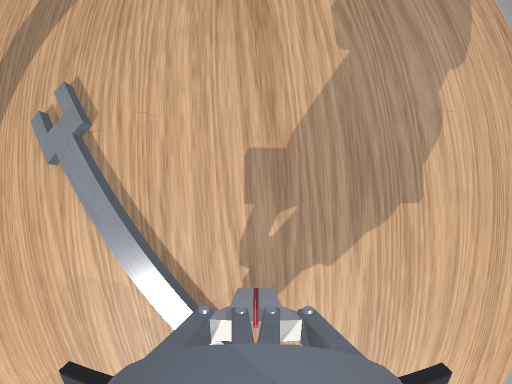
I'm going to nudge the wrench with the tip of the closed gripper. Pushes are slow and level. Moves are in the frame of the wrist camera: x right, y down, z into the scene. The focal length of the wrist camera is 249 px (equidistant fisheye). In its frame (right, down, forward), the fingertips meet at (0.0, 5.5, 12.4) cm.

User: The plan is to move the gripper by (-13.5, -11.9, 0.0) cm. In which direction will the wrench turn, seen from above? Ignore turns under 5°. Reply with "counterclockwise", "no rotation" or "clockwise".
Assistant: counterclockwise

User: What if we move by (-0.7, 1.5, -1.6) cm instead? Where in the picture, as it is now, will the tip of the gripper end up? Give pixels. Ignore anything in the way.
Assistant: (241, 334)
